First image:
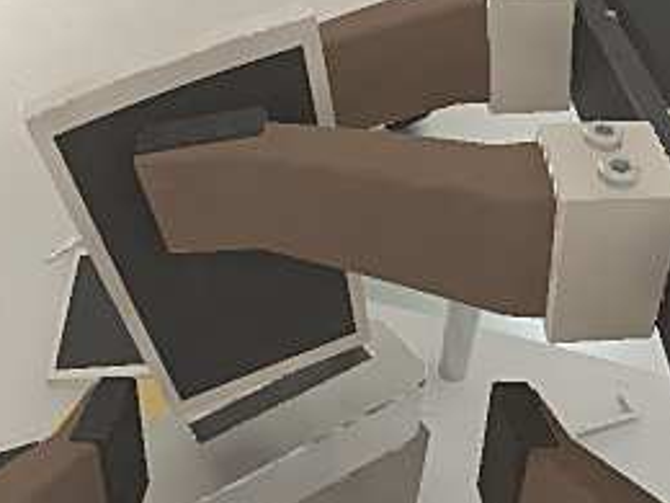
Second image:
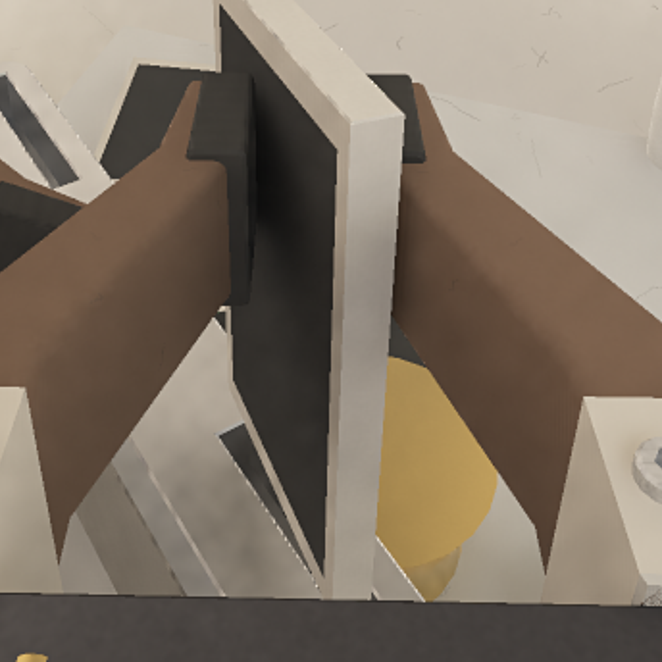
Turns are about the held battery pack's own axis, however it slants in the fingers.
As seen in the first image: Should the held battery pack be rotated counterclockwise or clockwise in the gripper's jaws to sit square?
Clockwise
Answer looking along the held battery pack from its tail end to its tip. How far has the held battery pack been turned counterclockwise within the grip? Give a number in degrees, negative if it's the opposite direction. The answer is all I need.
+22
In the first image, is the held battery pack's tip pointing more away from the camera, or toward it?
Away
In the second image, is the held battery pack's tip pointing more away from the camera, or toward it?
Away
